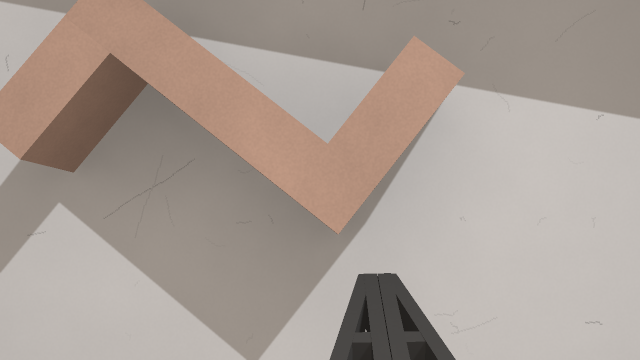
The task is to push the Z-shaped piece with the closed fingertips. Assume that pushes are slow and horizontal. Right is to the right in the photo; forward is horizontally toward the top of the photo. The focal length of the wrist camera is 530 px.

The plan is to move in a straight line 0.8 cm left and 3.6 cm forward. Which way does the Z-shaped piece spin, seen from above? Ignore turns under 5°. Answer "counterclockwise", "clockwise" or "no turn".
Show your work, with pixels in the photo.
The push goes from [377, 288] to [346, 148].
In the photo, it goes mostly up.
The center of mass is at [228, 110]. Projected to the push's height, it's at [220, 101].
The push's line passes right of the center of mass.
Pushing up, right of the center of mass, turns it counterclockwise.
Answer: counterclockwise

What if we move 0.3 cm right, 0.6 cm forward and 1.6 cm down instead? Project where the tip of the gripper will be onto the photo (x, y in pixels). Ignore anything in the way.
[383, 260]

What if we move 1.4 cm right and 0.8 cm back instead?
[432, 322]

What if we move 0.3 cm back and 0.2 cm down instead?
[378, 297]
